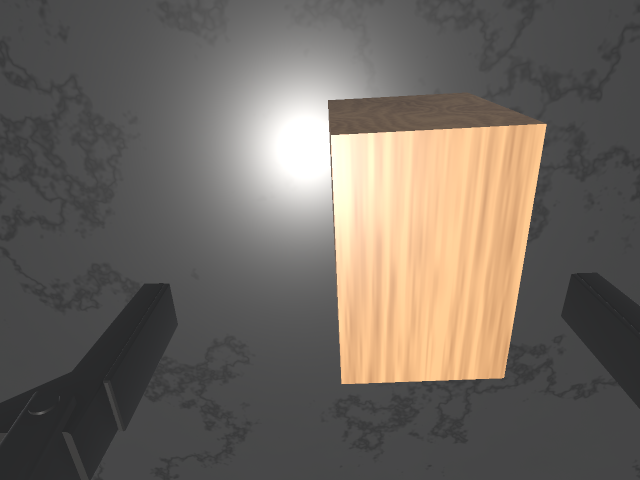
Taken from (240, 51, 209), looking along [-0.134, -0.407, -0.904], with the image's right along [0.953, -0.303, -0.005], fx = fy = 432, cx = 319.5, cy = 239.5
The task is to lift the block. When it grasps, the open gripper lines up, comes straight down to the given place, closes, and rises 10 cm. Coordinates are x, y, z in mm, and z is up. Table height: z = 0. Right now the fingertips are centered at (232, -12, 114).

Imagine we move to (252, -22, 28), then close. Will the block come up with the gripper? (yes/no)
yes

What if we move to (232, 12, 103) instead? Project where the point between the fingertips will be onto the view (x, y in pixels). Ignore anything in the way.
(340, 201)

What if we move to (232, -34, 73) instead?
(372, 286)
